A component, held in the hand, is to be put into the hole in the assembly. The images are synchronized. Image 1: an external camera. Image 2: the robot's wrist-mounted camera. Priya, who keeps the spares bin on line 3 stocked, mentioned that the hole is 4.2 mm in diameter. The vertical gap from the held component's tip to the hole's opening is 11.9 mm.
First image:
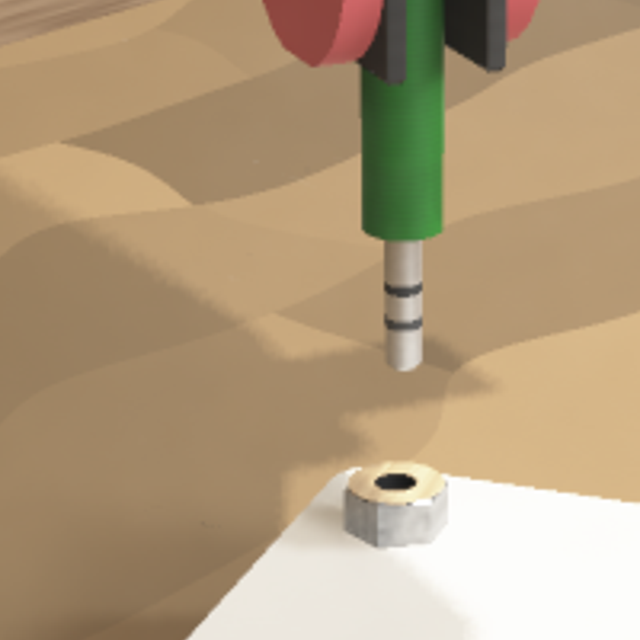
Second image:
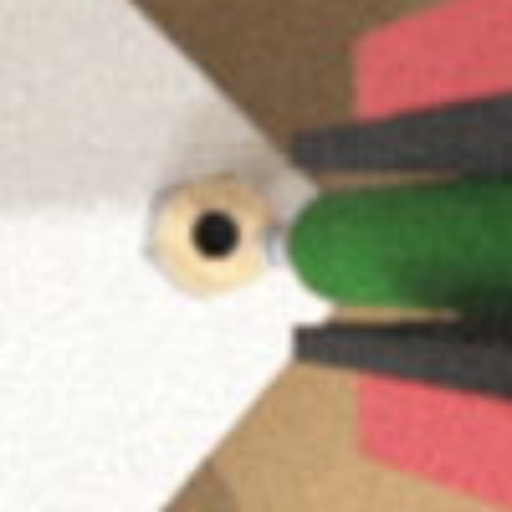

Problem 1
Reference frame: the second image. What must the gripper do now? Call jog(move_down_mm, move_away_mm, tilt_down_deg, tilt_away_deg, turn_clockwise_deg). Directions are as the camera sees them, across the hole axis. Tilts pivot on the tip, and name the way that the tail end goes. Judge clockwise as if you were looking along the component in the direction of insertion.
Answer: jog(-1.0, -0.3, 0, 0, 0)
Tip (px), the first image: (403, 365)
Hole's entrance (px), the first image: (396, 482)
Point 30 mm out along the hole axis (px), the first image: (394, 188)
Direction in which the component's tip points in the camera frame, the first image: [0.01, 0.94, 0.34]
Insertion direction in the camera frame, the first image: [0.01, 0.94, 0.34]
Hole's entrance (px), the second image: (215, 235)
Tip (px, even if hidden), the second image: (270, 247)
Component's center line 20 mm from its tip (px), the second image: (381, 246)
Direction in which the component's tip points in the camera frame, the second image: [-0.50, 0.03, 0.86]
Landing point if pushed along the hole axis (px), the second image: (219, 247)
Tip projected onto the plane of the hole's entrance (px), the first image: (404, 479)
